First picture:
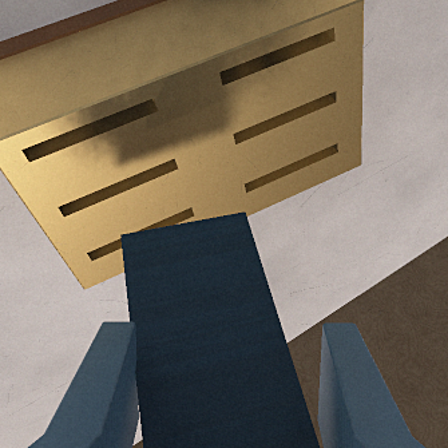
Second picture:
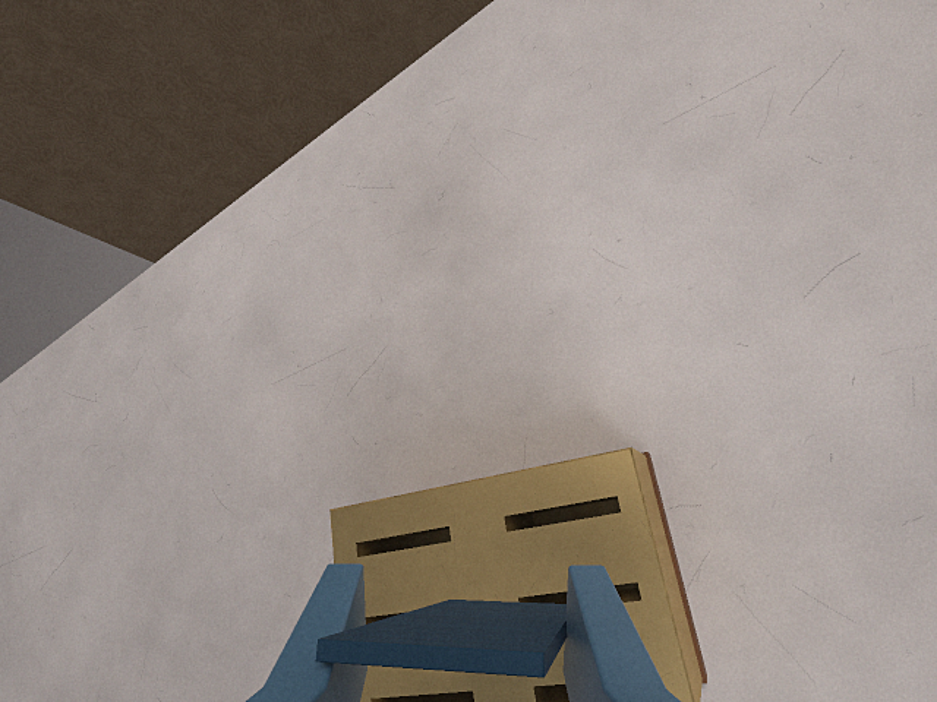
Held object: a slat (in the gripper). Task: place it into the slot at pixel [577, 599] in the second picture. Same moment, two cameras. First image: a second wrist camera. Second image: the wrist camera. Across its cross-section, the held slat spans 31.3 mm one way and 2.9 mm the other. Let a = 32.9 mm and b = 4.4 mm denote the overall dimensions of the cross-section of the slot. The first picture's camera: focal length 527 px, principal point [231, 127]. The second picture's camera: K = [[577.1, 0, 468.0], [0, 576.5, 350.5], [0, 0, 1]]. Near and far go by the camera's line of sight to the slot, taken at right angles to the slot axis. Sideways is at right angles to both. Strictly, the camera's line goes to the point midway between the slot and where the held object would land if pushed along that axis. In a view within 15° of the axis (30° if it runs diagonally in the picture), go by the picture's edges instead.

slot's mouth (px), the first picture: [119, 187]
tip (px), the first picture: [184, 225]
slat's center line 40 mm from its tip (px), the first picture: [219, 390]
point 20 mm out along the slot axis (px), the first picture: [139, 243]
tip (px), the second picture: [512, 608]
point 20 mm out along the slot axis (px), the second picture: [558, 612]
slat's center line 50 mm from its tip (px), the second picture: [462, 636]
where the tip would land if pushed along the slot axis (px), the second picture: [534, 596]
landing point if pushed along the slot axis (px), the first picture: [161, 175]
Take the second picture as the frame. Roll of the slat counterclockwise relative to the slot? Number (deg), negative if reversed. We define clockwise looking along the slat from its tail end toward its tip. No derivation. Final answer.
-10
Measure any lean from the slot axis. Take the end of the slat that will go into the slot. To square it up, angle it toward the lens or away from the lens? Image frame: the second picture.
Toward the lens
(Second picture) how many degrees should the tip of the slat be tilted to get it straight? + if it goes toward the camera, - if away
+10°
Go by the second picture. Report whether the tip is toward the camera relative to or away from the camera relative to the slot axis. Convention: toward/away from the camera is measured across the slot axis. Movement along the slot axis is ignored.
away
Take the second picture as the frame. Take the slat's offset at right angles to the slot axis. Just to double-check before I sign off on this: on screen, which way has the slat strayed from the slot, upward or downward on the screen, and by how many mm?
Upward, 6.0 mm
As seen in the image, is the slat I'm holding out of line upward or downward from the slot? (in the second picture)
upward
